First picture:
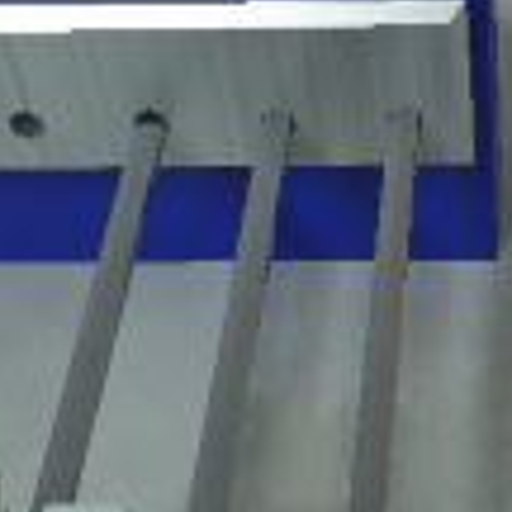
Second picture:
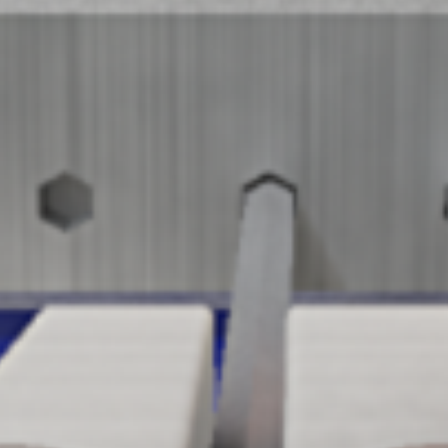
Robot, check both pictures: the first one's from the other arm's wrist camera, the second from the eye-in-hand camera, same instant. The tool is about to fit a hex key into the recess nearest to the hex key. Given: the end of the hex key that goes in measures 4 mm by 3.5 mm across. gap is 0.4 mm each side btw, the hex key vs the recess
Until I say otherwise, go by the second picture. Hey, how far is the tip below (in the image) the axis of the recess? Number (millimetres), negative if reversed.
0

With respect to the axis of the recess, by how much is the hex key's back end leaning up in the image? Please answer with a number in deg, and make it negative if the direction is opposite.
0
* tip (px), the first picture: (150,133)
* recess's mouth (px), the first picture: (152,124)
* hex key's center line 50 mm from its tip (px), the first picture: (64,462)
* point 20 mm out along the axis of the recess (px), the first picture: (121,239)
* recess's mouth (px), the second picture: (268,202)
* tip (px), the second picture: (269,206)
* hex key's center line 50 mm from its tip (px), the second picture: (255,387)
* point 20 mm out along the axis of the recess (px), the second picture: (264,258)
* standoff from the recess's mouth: 2 mm
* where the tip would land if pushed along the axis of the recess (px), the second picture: (270,201)
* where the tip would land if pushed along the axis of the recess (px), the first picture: (152,123)
